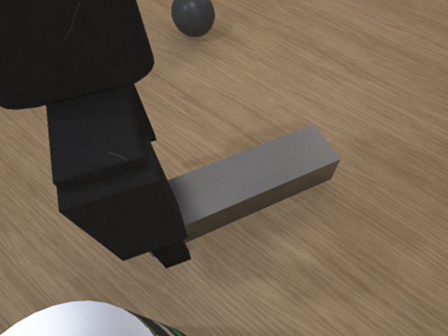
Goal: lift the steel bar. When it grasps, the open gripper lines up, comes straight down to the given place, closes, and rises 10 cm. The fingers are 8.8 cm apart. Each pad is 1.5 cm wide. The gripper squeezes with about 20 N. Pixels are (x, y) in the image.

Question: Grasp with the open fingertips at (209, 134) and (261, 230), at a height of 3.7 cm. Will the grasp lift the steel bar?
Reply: No.
